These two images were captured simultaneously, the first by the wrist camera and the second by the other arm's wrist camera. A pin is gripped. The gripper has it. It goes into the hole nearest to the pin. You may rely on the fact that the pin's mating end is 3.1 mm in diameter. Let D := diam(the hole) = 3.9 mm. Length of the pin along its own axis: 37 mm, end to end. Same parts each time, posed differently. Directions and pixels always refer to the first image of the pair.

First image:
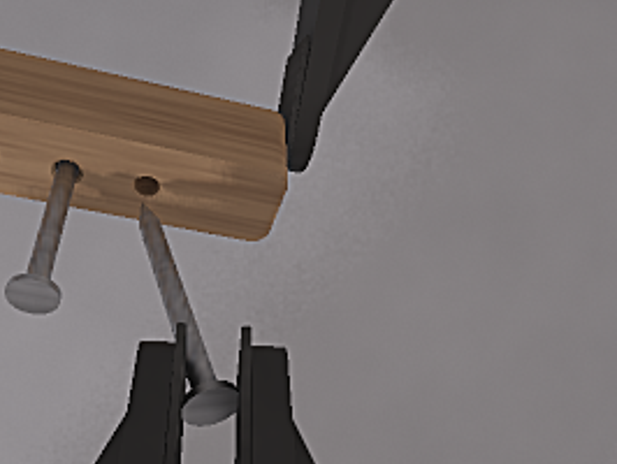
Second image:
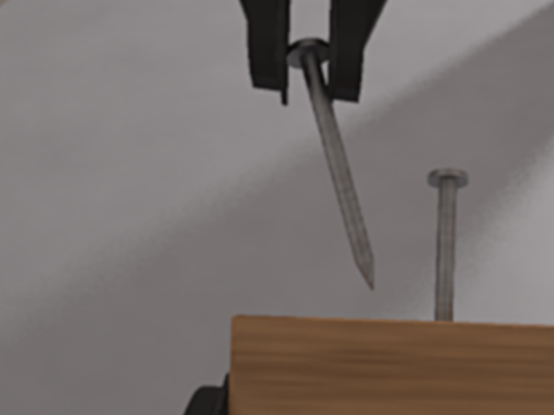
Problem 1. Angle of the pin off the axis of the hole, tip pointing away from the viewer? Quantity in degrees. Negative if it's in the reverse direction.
7.2
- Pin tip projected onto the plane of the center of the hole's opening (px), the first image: [146, 181]

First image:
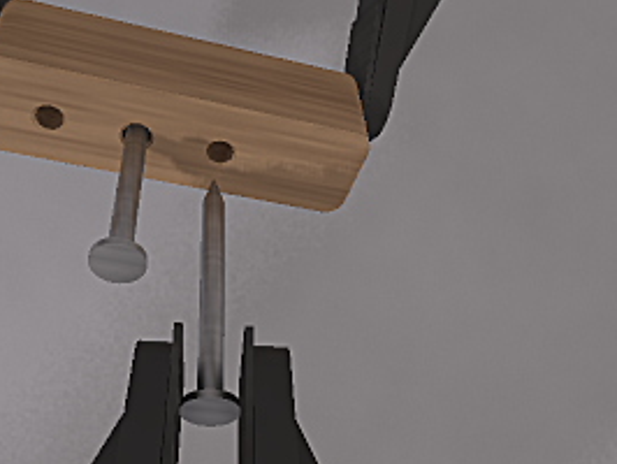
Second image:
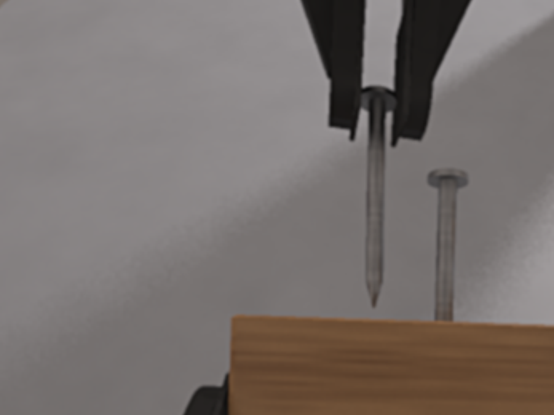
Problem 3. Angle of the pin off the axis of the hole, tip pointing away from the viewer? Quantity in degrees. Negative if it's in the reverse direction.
-3.3
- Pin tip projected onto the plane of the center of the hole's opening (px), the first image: [214, 169]

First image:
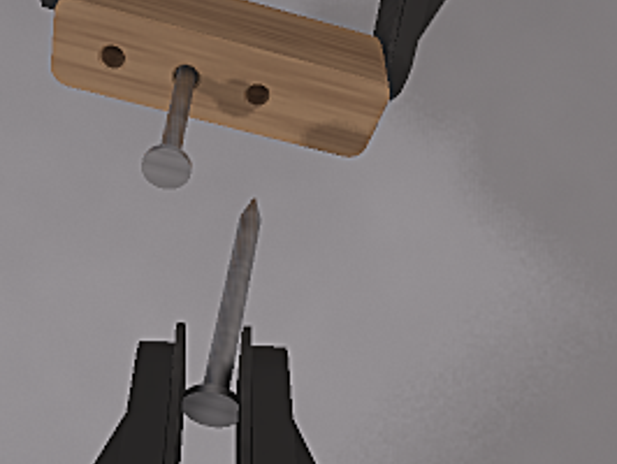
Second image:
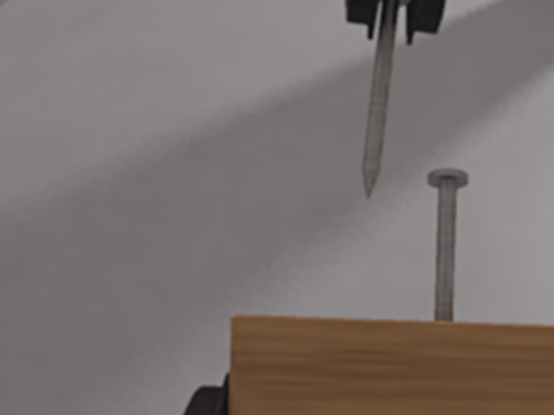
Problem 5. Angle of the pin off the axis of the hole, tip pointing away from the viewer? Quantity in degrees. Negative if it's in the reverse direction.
0.3
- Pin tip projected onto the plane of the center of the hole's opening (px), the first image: [259, 117]

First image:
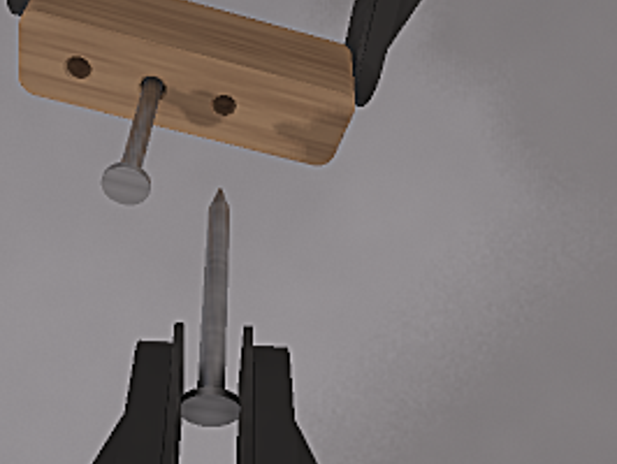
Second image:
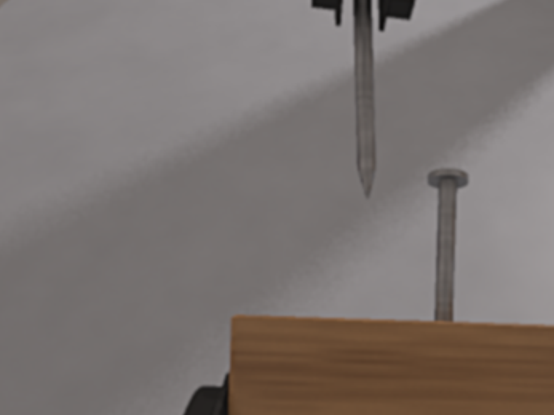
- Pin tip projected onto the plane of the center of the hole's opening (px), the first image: [230, 108]
